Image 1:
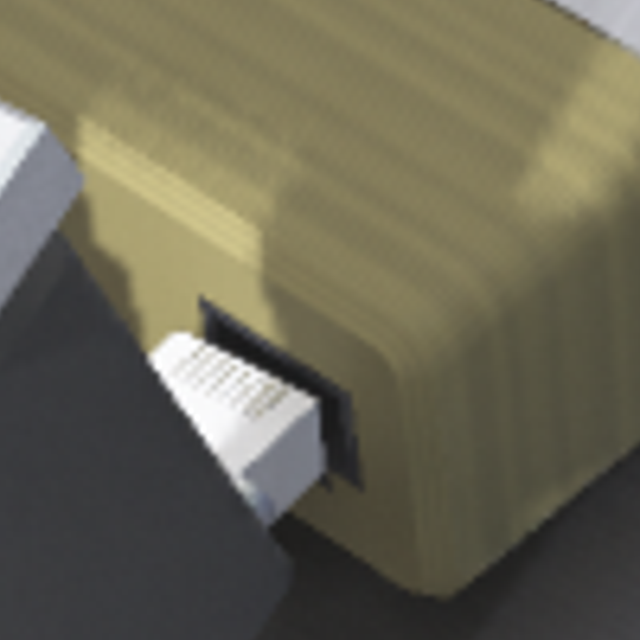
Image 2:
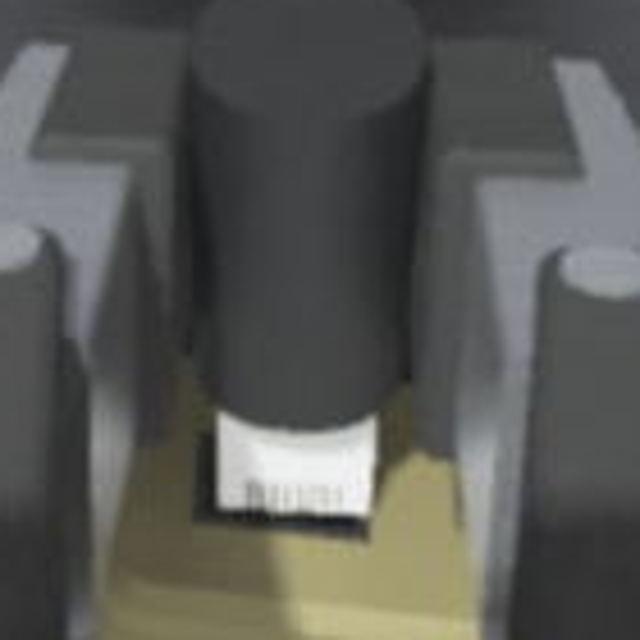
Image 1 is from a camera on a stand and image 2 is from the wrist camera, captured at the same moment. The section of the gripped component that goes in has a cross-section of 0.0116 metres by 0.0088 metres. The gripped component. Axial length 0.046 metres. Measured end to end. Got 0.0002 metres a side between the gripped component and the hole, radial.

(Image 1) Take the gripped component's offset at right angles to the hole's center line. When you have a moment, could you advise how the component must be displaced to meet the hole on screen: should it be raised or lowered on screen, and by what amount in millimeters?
Lowered, 0.8 mm
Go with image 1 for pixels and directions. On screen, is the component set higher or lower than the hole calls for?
higher
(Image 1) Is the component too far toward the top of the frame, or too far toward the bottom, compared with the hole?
Too far toward the top
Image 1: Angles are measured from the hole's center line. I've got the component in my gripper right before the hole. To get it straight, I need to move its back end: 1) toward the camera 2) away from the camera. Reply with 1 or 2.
2
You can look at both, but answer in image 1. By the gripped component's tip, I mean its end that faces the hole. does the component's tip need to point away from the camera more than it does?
no
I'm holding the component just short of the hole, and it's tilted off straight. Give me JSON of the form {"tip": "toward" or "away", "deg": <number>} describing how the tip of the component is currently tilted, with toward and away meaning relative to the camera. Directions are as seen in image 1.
{"tip": "away", "deg": 6}
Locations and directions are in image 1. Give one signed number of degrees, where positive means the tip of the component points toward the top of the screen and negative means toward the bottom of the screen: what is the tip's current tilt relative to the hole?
4
